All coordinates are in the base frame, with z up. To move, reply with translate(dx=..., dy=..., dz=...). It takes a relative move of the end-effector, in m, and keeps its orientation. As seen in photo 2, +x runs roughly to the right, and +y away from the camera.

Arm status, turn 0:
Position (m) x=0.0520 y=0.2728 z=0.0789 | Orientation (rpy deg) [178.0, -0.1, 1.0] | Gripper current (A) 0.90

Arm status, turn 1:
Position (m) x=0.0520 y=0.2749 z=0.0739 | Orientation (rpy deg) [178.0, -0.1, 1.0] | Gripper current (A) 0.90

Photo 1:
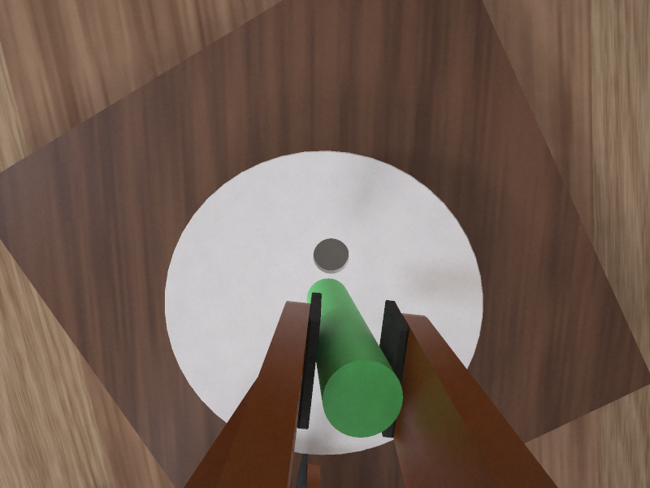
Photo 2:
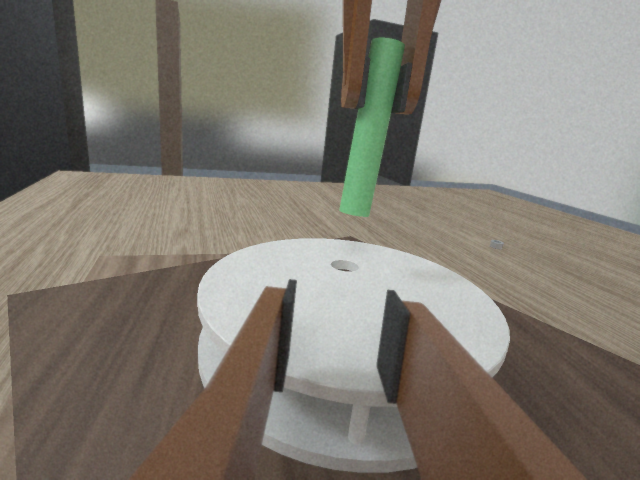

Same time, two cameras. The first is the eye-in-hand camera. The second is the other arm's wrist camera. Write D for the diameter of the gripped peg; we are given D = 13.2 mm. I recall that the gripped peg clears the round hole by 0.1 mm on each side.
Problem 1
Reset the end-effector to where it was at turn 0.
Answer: translate(dx=0.0000, dy=-0.0021, dz=0.0050)

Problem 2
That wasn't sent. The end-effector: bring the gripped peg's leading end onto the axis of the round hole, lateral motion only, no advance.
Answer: translate(dx=0.0003, dy=0.0076, dz=0.0000)
